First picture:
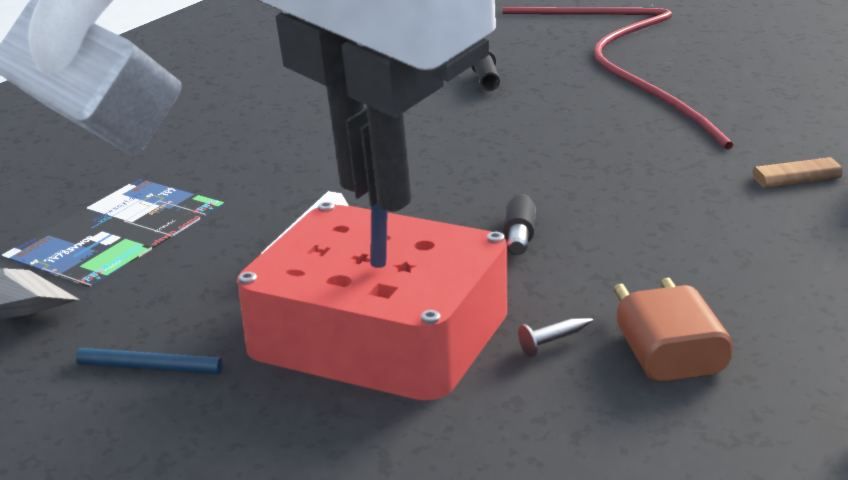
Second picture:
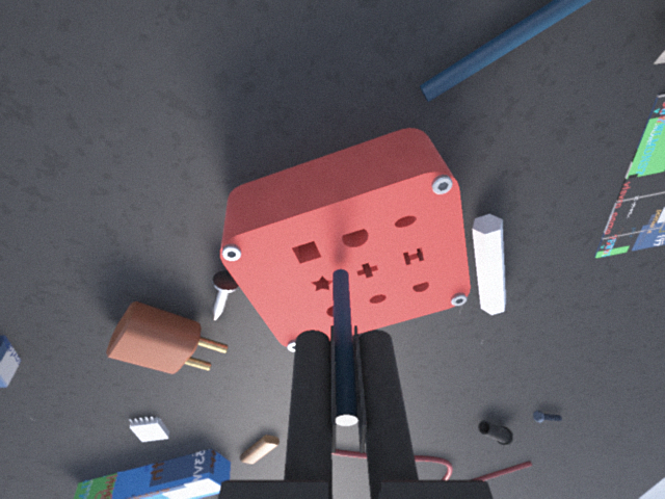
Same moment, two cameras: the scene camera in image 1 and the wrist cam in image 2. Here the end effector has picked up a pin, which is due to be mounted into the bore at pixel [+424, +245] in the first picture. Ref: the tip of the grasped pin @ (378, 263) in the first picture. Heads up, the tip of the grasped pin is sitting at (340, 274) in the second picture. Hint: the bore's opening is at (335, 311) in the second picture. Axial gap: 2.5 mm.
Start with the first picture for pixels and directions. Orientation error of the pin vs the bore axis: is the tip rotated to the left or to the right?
Left
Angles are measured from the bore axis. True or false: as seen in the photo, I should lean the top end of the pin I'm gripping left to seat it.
True
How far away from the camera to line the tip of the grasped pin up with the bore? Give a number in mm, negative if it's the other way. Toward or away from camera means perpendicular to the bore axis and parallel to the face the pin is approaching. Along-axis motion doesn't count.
16.2
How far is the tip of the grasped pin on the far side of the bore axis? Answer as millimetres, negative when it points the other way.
-16.2
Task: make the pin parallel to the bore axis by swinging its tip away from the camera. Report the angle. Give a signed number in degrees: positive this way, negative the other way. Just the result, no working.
-4
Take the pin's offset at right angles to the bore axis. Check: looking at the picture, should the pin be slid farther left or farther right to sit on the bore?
Farther right
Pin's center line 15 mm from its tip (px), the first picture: (379, 229)
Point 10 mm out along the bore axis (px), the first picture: (423, 222)
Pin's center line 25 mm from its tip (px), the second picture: (342, 329)
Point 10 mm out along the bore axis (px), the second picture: (338, 330)
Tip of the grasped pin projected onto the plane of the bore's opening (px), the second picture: (339, 270)
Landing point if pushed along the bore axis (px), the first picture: (378, 269)
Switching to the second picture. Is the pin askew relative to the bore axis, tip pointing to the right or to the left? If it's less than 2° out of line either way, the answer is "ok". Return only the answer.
Right
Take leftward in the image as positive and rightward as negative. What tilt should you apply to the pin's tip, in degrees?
6°
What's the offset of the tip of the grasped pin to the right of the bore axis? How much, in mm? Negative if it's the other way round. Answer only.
4.2
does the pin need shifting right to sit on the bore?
no
